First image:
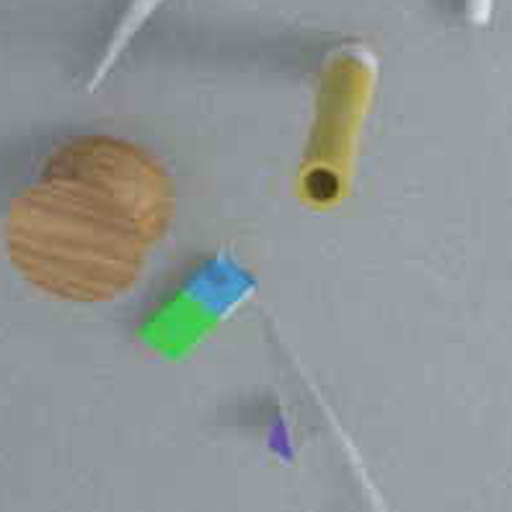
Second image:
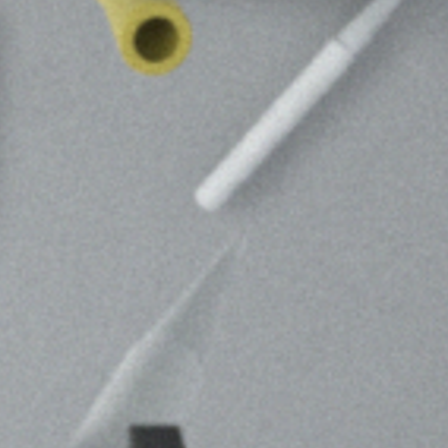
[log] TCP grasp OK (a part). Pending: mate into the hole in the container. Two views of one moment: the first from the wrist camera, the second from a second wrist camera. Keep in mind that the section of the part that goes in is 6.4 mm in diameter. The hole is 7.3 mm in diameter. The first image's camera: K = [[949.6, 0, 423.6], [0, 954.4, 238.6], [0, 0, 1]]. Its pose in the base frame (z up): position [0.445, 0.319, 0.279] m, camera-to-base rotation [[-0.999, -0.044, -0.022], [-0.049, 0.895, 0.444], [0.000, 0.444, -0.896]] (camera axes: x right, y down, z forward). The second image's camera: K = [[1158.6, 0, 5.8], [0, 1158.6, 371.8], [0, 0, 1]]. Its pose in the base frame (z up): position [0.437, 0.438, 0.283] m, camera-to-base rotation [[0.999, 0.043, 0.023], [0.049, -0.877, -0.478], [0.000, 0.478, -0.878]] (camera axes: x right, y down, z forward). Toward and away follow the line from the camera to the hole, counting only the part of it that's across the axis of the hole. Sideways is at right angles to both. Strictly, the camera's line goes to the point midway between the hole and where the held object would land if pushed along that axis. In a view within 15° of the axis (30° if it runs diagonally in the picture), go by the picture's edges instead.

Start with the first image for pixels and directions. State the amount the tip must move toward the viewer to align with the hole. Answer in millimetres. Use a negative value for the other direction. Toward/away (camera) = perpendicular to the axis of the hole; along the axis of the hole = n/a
-7
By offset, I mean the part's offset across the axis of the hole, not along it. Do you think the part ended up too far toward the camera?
Yes
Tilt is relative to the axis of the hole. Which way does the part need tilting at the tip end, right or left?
Right
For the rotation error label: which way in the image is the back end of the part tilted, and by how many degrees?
Right, 20.4°
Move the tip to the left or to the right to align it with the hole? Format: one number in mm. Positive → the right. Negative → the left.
6
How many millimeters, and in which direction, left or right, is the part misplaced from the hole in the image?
6 mm, left
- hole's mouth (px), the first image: (321, 185)
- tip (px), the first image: (255, 299)
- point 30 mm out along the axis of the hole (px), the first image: (305, 251)
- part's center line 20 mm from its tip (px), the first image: (288, 375)
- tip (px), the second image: (241, 235)
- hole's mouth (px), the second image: (156, 39)
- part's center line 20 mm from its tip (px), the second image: (203, 302)
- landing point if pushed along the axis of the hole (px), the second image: (173, 92)
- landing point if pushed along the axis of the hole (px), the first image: (303, 147)
